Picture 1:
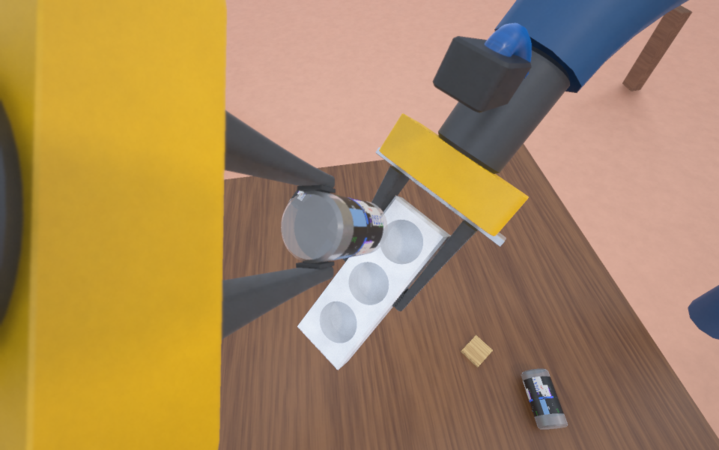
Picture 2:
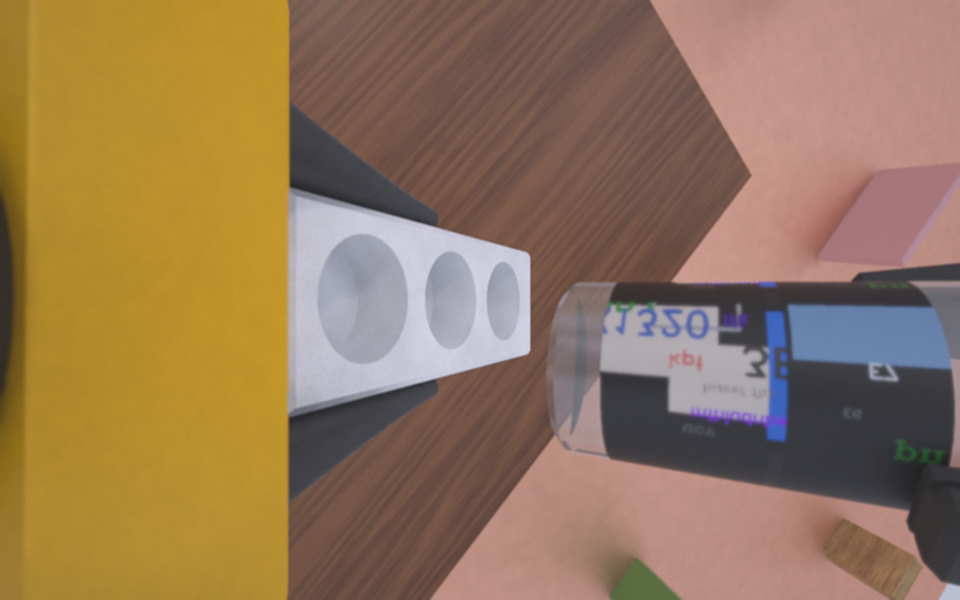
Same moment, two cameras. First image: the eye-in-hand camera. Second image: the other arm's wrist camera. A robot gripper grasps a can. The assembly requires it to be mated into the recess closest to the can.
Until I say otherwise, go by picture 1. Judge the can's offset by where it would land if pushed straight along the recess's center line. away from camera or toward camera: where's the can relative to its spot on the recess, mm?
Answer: away from camera, 9.7 mm
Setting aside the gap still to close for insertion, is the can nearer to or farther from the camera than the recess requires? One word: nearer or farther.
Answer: farther
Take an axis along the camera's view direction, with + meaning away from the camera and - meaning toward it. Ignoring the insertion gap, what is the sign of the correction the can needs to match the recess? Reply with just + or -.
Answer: -
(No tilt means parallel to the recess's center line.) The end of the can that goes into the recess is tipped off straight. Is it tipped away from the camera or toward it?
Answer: toward
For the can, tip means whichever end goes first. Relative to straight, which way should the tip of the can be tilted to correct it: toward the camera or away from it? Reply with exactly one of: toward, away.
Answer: away
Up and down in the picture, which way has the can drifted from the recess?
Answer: Up
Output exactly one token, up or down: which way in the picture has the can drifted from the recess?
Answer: up
